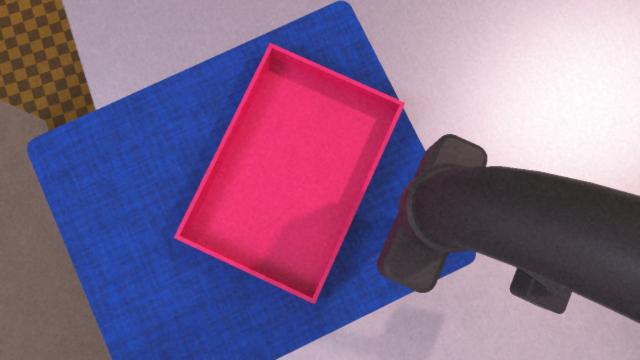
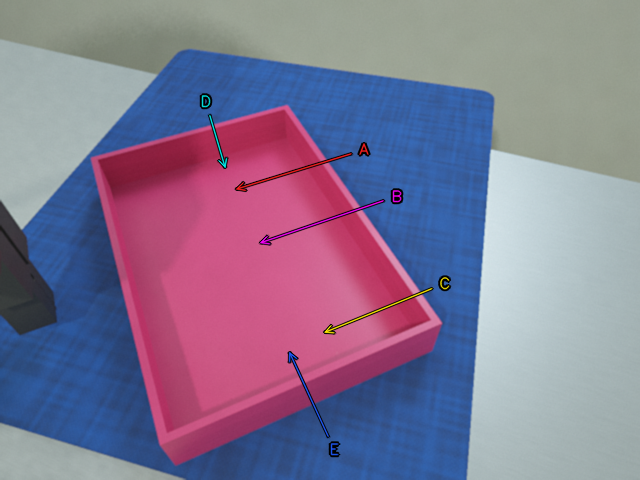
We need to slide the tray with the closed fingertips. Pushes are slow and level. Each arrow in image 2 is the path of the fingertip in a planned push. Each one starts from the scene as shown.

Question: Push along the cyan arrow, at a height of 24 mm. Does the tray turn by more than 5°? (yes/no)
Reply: no

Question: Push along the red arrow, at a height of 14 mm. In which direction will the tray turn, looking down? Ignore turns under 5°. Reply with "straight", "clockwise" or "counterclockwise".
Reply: counterclockwise

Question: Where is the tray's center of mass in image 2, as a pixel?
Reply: (245, 251)
